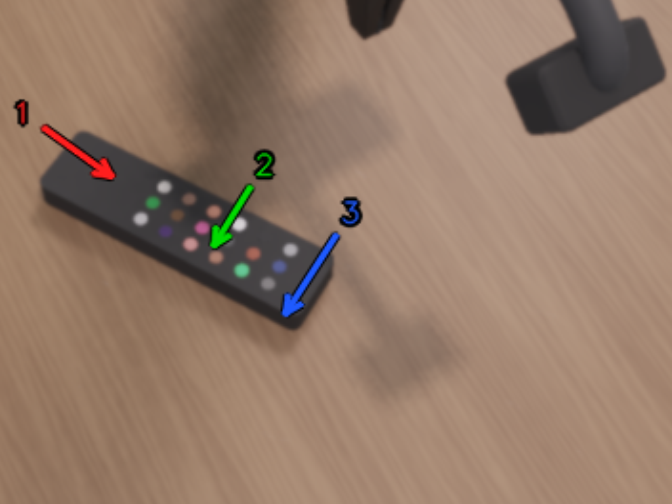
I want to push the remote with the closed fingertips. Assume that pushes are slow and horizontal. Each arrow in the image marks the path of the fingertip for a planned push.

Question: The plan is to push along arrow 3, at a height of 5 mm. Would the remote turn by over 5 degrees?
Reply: Yes.
